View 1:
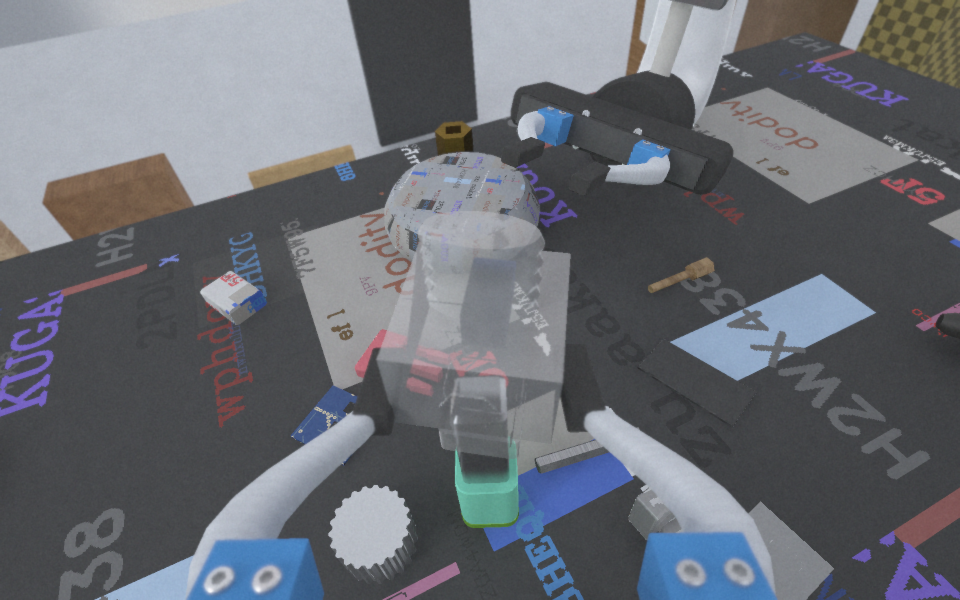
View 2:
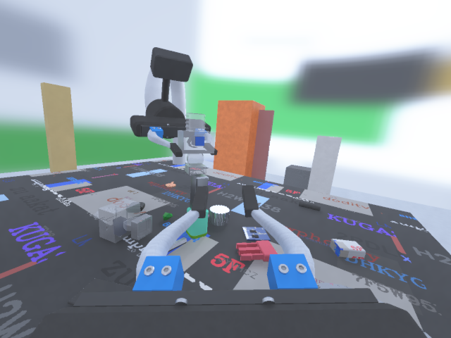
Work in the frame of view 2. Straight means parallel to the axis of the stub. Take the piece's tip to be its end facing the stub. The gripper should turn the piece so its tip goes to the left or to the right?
So the tip goes to the left.
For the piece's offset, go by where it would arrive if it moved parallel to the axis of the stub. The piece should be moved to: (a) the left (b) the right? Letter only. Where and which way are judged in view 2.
b
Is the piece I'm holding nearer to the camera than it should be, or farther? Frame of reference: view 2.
It's farther than it should be.
